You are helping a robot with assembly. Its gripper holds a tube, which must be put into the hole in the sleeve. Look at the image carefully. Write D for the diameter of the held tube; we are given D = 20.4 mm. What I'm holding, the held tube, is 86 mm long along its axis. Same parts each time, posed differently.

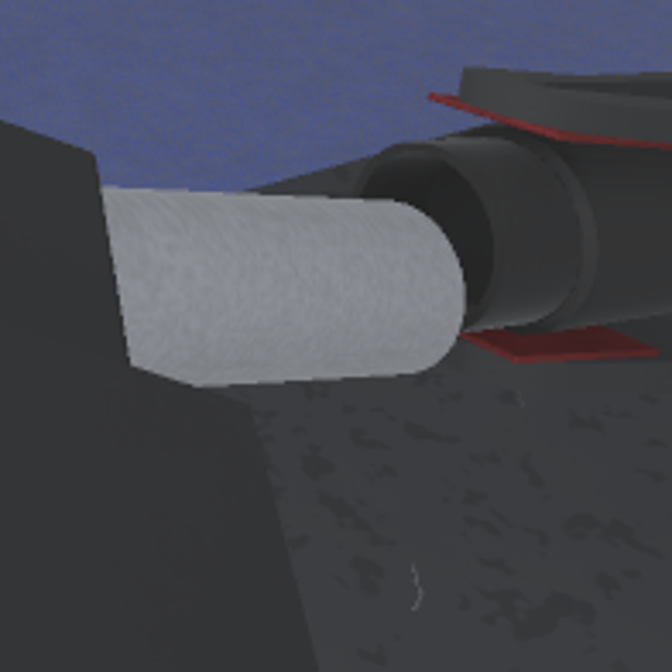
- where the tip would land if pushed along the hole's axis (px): (422, 282)

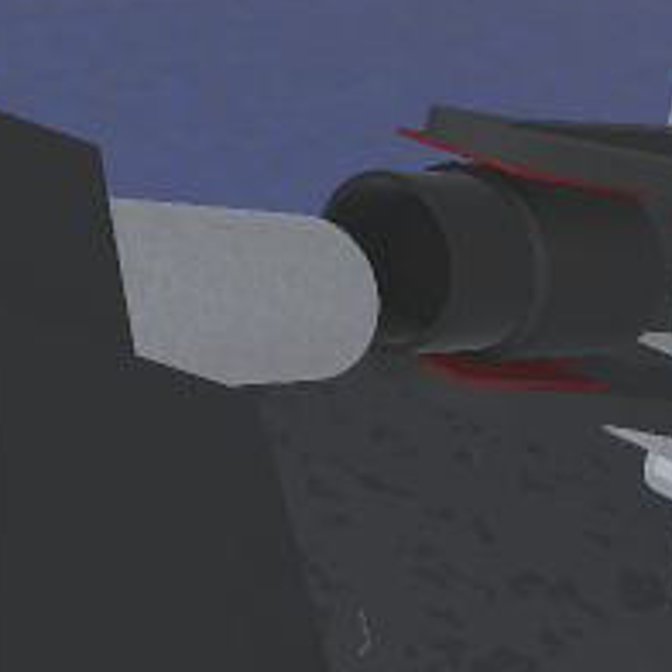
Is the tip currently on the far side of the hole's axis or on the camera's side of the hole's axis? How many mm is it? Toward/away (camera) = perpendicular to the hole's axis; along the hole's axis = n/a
far side, 3 mm
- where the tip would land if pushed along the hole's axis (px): (366, 294)

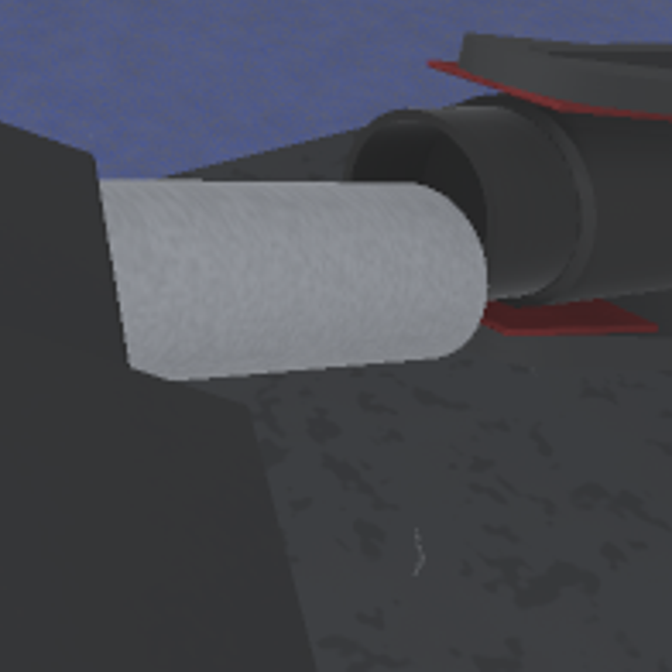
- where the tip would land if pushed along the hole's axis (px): (418, 268)
